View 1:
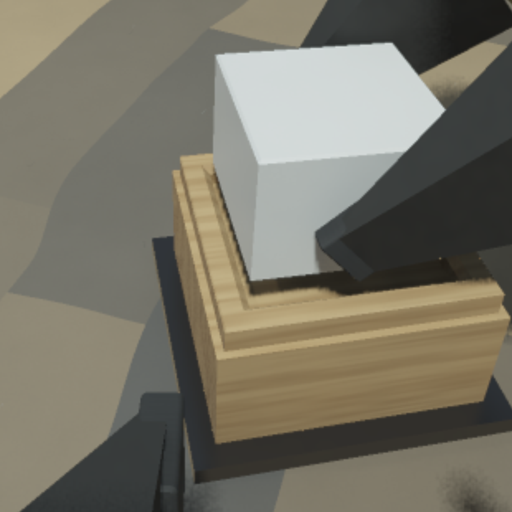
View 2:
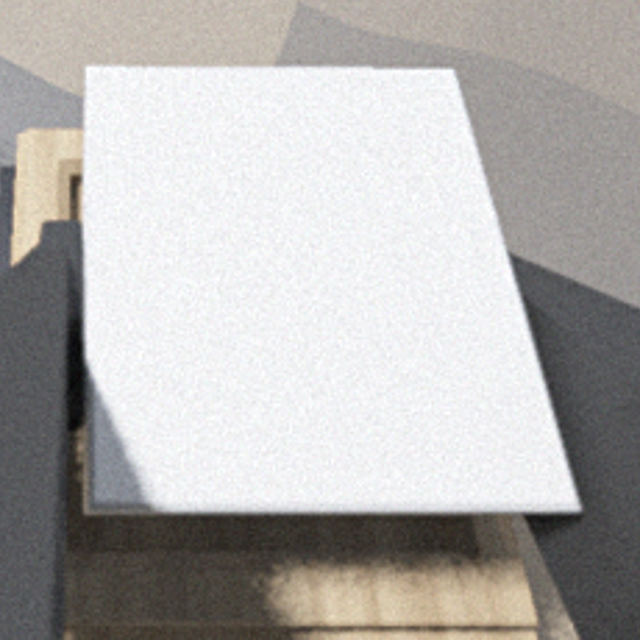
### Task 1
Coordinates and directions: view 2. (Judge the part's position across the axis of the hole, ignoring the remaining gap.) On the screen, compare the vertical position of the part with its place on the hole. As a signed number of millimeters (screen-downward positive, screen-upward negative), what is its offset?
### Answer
-1.9 mm
